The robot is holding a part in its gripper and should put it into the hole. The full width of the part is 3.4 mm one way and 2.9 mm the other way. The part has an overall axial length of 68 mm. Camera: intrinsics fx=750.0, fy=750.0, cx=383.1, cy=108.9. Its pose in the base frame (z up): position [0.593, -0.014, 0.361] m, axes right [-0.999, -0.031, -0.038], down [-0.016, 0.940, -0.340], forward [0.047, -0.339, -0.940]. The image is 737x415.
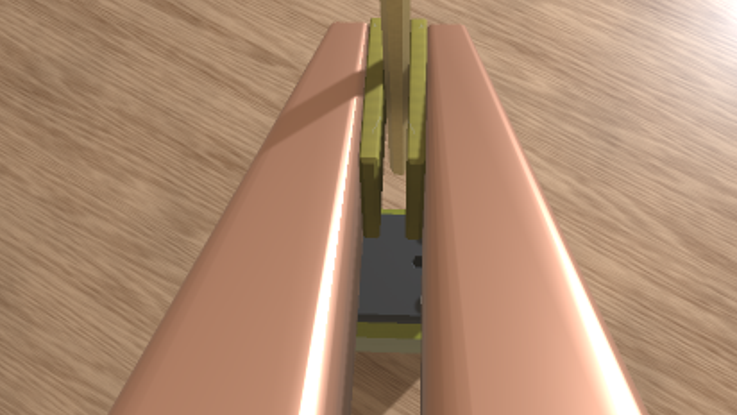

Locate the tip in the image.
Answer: (398, 167)
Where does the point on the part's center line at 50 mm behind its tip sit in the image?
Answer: (396, 50)
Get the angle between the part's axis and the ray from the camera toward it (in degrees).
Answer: 17 degrees
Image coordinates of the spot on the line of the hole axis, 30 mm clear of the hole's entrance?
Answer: (418, 244)
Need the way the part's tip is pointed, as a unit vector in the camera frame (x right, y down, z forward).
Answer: [0.03, 0.36, 0.93]
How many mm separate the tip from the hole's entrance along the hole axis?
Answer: Hard to tell from nearly end-on: about 69 to 92 mm. A look from the side would help.
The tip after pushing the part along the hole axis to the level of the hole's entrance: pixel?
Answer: (404, 246)
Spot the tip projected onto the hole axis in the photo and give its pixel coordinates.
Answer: (420, 192)
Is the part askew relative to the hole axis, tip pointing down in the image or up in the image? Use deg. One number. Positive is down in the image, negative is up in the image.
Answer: 1
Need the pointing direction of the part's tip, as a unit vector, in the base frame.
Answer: [0.01, 0.02, -1.00]
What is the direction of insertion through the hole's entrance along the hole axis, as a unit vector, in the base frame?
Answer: [0.00, 0.00, -1.00]
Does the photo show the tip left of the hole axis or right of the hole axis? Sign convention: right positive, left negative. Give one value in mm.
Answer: -4.0
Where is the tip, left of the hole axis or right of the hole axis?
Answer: Left
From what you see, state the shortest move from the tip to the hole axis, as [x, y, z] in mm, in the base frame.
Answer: [-4.1, 4.6, 0.0]
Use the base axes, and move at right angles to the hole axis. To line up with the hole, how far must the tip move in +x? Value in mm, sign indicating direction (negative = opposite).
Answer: -4.1
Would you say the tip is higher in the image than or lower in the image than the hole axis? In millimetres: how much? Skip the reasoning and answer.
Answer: Higher, 4.7 mm
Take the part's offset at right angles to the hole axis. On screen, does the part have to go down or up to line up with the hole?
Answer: Down
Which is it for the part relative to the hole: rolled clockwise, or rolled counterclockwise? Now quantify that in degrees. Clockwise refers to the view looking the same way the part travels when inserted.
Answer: Can't tell exactly from this view: somewhere between 14 degrees clockwise and 23 degrees counterclockwise. A closer look or another angle would help.
